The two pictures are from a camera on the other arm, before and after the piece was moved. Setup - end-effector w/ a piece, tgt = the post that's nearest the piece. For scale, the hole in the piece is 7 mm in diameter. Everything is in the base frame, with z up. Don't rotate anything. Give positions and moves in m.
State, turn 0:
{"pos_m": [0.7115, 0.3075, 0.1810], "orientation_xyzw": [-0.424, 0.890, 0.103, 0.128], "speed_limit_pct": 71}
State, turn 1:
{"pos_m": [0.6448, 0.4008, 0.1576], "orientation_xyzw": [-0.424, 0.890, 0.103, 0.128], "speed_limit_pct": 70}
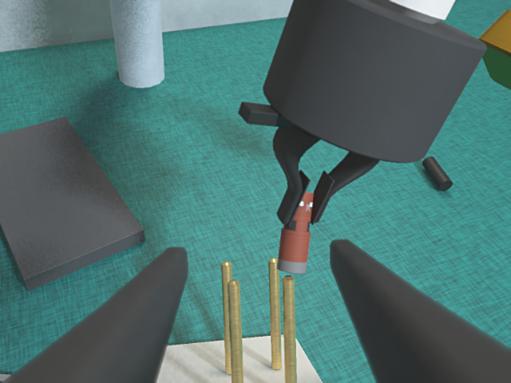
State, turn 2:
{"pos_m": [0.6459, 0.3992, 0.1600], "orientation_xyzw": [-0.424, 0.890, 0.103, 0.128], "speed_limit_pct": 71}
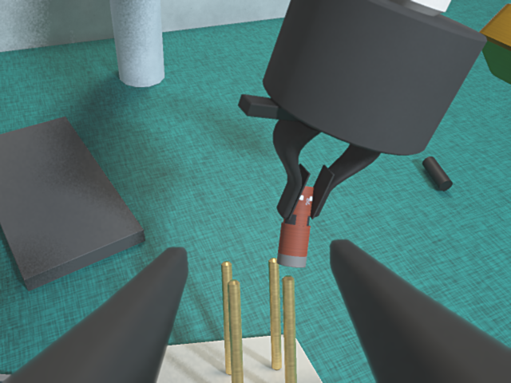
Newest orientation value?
[-0.424, 0.890, 0.103, 0.128]

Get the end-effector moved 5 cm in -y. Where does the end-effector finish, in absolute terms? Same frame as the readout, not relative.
[0.6459, 0.3492, 0.1600]

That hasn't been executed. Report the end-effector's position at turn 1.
[0.6448, 0.4008, 0.1576]
